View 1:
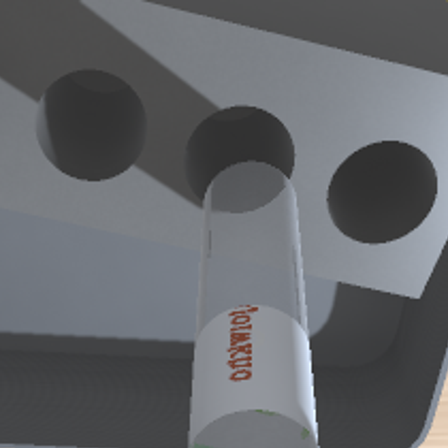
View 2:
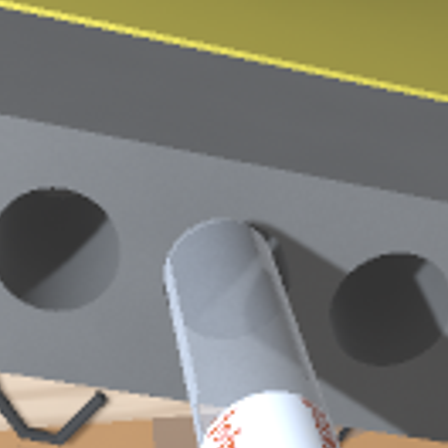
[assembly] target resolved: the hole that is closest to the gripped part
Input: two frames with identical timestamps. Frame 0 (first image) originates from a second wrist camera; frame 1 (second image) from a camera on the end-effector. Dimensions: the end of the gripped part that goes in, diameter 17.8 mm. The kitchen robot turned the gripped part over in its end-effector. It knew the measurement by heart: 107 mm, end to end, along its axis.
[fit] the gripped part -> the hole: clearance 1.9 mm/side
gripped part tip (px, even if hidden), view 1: (249, 203)
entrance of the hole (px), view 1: (239, 161)
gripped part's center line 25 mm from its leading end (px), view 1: (250, 267)
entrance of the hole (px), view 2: (227, 282)
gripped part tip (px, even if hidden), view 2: (218, 269)
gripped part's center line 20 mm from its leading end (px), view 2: (235, 329)
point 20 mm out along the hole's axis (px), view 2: (237, 340)
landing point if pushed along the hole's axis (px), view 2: (215, 251)
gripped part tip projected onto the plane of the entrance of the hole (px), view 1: (247, 188)

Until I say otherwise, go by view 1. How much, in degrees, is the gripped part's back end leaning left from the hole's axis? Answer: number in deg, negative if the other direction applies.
2.8

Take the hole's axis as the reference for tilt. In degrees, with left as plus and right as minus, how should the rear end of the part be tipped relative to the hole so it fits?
-2.8°

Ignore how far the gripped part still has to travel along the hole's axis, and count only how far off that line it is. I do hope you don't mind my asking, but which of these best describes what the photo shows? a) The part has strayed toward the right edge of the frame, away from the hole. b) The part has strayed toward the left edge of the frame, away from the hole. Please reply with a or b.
a

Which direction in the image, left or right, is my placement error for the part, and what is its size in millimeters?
Right, 1.1 mm

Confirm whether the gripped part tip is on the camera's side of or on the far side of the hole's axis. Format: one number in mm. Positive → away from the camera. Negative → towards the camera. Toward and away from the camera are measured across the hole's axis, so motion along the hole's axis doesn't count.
5.9

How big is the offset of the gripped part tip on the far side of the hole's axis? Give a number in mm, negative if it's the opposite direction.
5.9

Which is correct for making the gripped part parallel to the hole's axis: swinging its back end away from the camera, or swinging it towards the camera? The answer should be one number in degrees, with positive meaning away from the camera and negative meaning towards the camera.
0.6
